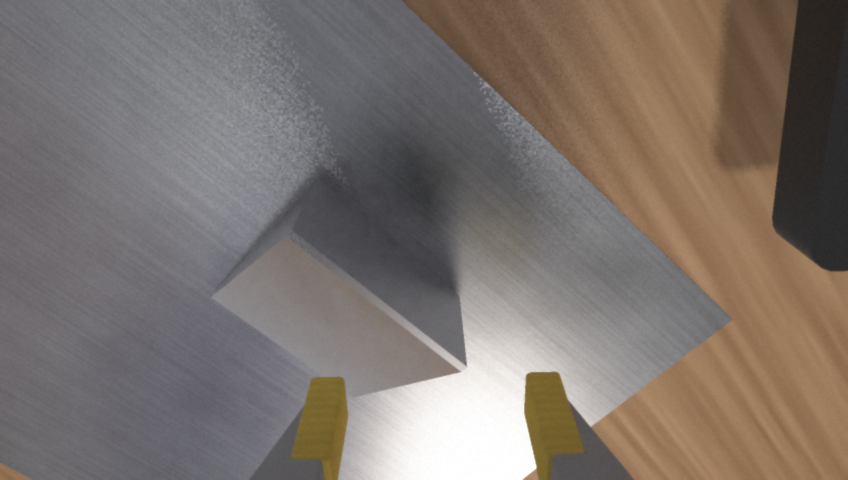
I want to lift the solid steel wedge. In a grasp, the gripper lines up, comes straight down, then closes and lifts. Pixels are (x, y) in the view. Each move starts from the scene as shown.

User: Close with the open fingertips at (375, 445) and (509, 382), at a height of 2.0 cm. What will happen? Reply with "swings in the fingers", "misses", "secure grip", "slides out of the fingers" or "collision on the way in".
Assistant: misses

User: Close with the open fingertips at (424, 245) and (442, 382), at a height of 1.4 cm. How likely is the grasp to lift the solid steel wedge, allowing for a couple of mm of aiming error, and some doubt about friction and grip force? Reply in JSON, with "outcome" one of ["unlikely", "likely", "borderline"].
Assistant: {"outcome": "unlikely"}
